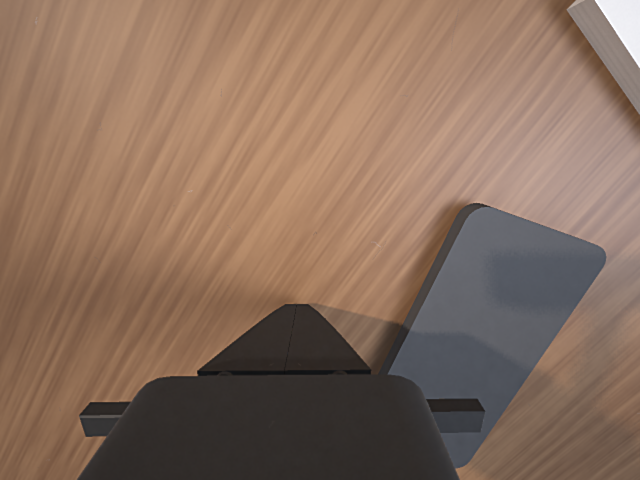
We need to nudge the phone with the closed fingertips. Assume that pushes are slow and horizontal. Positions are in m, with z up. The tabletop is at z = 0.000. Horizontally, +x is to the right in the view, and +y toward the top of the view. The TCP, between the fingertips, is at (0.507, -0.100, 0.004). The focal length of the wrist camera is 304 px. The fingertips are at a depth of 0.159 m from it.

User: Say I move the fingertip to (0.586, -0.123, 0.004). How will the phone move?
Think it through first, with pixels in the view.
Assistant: The push goes from (296, 310) to (440, 346).
In the view, it goes mostly right.
The center of mass is at (464, 353).
The push's line passes through the center of mass.
Pushing right, through the center of mass, slides it with almost no turn.
Answer: It slides along with almost no turn.

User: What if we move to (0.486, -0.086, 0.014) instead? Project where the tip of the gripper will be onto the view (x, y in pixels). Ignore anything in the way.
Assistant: (250, 296)
